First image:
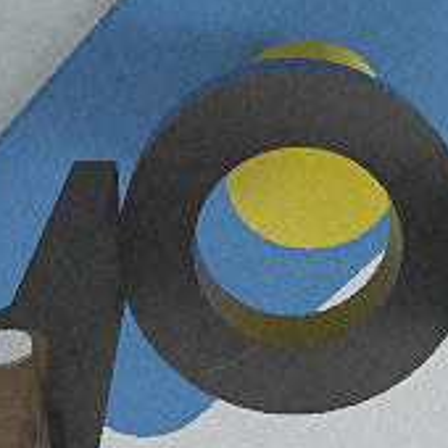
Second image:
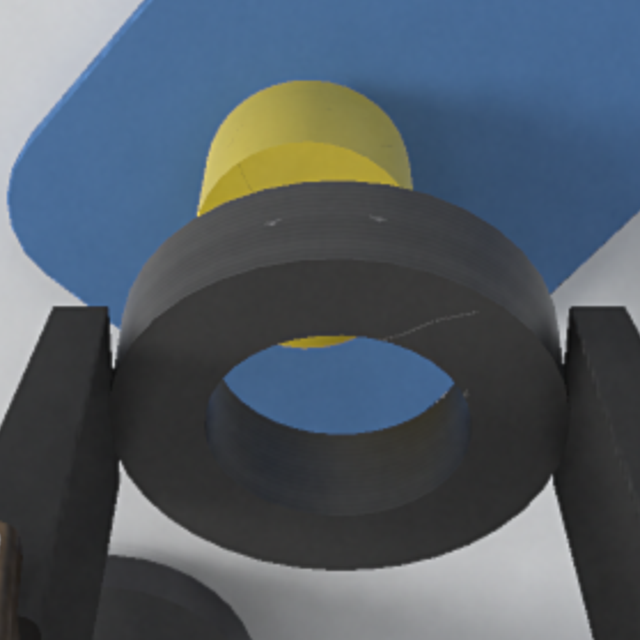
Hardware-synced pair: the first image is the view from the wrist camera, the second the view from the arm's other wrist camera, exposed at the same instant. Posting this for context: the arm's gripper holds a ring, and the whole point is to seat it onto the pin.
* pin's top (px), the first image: (312, 177)
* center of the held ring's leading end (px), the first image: (293, 223)
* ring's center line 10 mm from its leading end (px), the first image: (297, 248)
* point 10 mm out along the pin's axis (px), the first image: (316, 218)
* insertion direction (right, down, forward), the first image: [-0.02, -0.50, 0.86]
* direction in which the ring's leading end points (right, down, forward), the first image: [-0.03, -0.23, 0.97]
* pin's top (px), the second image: (306, 248)
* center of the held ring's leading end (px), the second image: (339, 349)
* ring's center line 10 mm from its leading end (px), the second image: (337, 429)
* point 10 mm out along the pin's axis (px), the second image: (305, 292)
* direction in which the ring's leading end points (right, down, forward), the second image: [0.03, -0.69, 0.73]
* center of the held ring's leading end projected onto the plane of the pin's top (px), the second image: (337, 275)
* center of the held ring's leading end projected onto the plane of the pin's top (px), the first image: (288, 158)

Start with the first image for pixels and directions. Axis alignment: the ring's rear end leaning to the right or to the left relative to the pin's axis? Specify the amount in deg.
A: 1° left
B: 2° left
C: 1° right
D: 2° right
D

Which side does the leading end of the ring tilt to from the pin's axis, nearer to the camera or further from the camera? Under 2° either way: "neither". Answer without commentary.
further

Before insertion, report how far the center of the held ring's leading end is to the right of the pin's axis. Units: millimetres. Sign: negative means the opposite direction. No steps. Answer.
-2.9

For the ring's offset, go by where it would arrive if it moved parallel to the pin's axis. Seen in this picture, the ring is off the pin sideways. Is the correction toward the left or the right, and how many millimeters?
Toward the right, 2.9 mm

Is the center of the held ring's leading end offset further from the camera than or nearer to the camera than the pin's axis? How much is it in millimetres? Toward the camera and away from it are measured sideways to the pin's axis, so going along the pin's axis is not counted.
3.3 mm nearer

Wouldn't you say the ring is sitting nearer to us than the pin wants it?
Yes

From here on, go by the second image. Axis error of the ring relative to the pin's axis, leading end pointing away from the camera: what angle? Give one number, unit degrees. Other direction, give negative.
-17

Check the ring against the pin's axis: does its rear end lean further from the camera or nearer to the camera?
further
